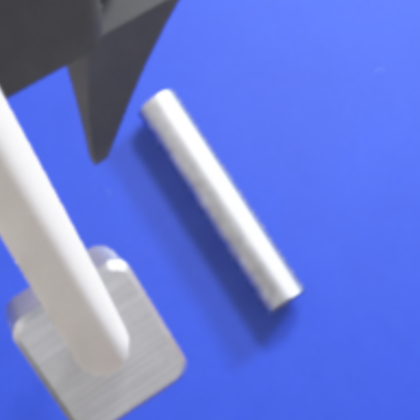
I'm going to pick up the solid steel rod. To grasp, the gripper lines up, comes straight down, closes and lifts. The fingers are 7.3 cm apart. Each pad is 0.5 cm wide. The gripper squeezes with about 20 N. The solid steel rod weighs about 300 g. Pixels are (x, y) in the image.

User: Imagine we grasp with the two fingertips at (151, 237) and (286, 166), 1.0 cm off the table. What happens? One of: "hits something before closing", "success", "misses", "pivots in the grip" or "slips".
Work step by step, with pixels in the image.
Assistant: Way in: clear.
The fingers overlap it by 1.1 cm from their tips.
Width at the pads: 2.0 cm
Once gripped, the pads press on it head-on.
Weight: about 300 g
Center of mass: (219, 200), 0.0 cm horizontally from the middle of where it's gripped
The pads can hold that.
Answer: success
